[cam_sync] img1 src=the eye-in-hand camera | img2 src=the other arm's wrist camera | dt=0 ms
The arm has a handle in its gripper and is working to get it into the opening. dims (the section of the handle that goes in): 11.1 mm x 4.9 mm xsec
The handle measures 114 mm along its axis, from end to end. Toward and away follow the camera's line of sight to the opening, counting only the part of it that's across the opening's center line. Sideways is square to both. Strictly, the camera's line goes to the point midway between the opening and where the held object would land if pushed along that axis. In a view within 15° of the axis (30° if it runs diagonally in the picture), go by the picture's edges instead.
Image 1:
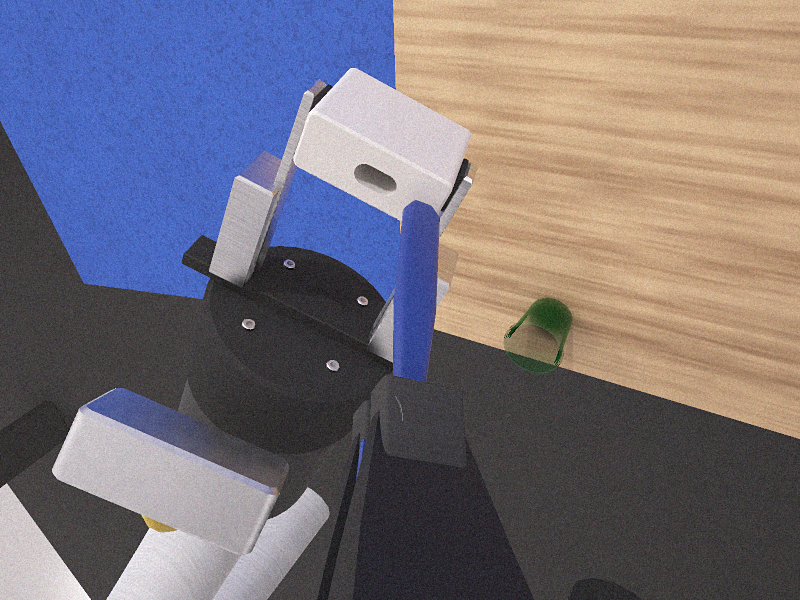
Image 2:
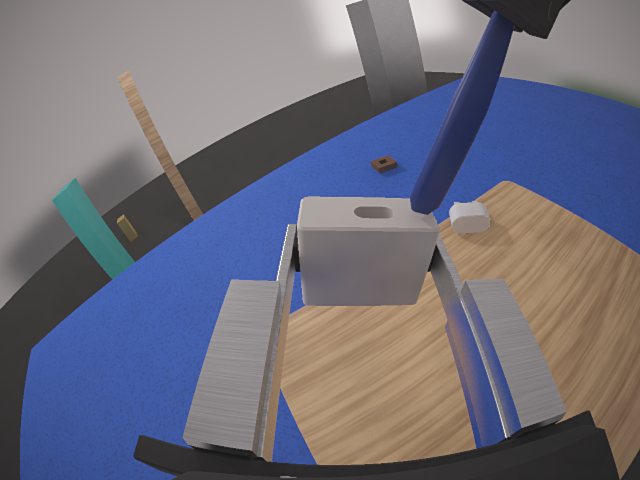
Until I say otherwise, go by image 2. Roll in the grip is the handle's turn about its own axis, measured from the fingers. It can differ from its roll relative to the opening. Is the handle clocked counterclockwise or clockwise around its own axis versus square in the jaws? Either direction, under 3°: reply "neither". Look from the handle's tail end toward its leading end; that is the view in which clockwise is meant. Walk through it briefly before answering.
Across its leading end, its midline runs from (411, 208) to (428, 212)
Square in the fingers, that would run from (411, 208) to (428, 212)
So it's rolled about 0°
Answer: neither
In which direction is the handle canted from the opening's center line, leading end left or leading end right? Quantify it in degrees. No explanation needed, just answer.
14° left
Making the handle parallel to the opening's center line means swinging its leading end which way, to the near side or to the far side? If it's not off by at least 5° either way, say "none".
none
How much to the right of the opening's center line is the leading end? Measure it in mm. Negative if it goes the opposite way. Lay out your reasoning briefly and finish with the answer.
Leading end at (420, 210), opening at (374, 212)
Gap along the axis ≈ 0.9 mm
Pushed straight in, it lands at (419, 213)
Its miss has a component of 44.9 px right
Scale that way ≈ 3.04 px/mm
Offset = 44.9 / 3.04 = 14.8 mm
Answer: 14.8
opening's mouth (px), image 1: (375, 180)
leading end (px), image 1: (422, 206)
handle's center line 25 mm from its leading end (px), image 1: (417, 268)
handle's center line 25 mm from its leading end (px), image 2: (452, 144)
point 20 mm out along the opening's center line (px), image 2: (380, 154)
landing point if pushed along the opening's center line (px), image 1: (422, 204)
